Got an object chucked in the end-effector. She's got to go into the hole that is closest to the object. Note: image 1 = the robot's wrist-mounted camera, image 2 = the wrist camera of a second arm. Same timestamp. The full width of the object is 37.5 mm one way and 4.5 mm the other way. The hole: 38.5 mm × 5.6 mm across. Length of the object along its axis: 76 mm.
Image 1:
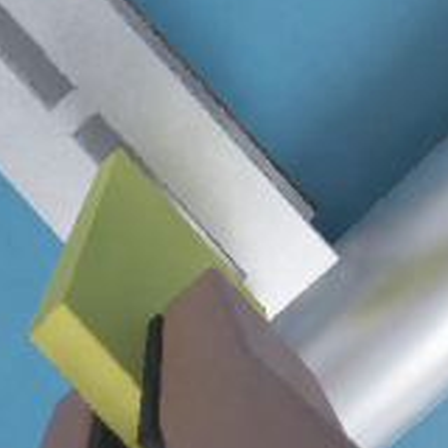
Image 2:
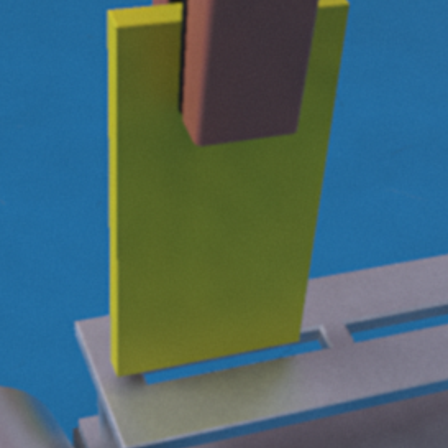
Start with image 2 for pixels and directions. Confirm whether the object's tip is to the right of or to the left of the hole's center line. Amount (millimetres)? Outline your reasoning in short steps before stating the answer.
Tip at x=206, y=351, hole at x=236, y=353
Gap along the axis ≈ 2.5 mm
Pushed straight in, it lands at x=206, y=360
Its miss has a component of 29.8 px to the left
Scale that way ≈ 5.03 px/mm
Offset = 29.8 / 5.03 = 5.9 mm
Final answer: 5.9 mm left

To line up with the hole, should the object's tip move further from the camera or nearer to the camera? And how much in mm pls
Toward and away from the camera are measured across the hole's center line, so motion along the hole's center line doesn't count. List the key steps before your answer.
Image 2: tip at x=206, y=351, hole at x=236, y=353
Image 1: tip at x=182, y=236, hole at x=158, y=205
Let g be the gap along the axis, d the offset away from image 2's camera, and s the offset to the right in image 2
s ≈ -5.9 mm
In image 2 it looks -0.1 mm out along the axis: 0.69 g + 0.72 d + 0.01 s = -0.1
In image 1 it looks 4.8 mm across the axis (right is positive): -0.9 d - 0.43 s = 4.8
Solving: g = 2.6 mm, d = -2.5 mm
Final answer: 2.5 mm further

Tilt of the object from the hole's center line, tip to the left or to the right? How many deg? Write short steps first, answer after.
Tip at x=206, y=351
30 mm back along its center line: x=215, y=235
If it were straight, that would be at x=215, y=235
The difference has a component of 0.0 px to the right
At about 5.6 px/mm, that's 0.0 / 5.6 = 0.0 mm
Its back end leans asin(0.0 / 30) = 0° that way
Final answer: 0°
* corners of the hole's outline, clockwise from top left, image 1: x=72, y=133, x=96, y=112, x=243, y=276, x=219, y=297
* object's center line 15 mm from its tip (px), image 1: x=182, y=263
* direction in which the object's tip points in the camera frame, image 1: [0.02, -0.02, 1.00]
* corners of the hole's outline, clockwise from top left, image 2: x=139, y=362, x=320, y=327, x=329, y=345, x=147, y=382
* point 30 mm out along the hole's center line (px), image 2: x=247, y=240
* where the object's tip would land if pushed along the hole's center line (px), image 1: x=182, y=232

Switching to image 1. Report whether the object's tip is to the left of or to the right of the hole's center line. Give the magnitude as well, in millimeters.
4.3 mm right

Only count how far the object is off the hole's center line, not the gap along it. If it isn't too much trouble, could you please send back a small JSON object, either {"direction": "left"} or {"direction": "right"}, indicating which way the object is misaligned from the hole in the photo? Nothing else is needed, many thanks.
{"direction": "right"}
